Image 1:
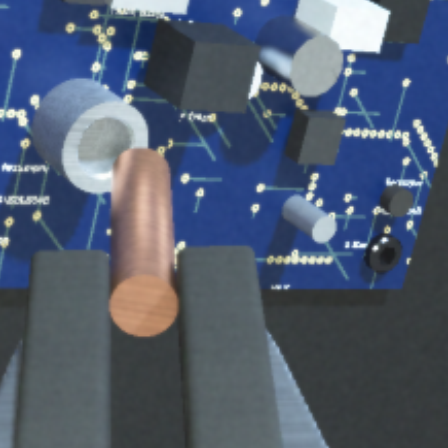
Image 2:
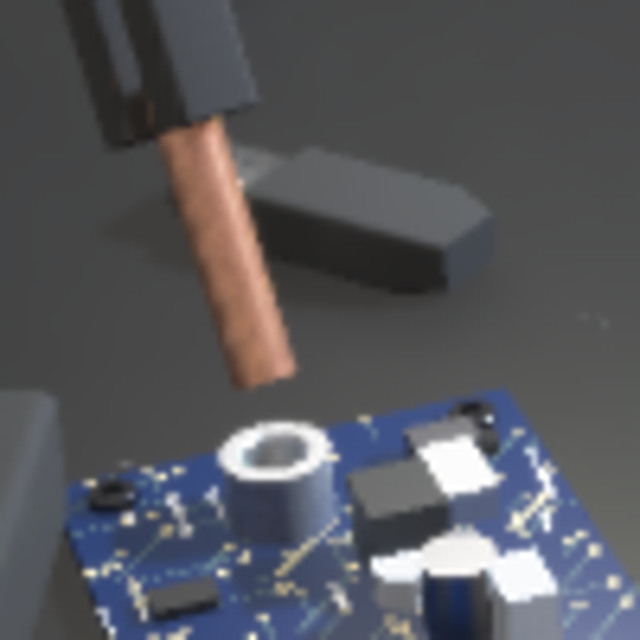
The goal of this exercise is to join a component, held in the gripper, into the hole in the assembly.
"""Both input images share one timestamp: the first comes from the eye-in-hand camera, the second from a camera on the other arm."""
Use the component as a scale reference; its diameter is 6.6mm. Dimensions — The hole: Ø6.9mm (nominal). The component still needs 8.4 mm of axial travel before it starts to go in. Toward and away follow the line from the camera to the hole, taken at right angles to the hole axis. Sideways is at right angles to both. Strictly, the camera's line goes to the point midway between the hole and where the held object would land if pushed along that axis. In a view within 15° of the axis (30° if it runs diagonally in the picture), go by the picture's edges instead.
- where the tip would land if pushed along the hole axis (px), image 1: [105, 148]
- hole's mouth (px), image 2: [274, 451]
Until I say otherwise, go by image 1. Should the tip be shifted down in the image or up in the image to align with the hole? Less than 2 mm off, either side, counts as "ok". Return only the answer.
ok
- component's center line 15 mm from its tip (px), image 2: [221, 238]
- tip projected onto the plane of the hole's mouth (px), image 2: [274, 451]
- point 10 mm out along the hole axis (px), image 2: [264, 367]
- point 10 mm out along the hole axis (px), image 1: [148, 179]
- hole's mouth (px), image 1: [105, 147]
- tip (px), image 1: [140, 174]
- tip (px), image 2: [265, 380]
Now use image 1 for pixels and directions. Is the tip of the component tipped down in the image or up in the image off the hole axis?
up
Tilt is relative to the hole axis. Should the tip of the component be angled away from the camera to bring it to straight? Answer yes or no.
no
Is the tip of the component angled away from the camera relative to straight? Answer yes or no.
yes
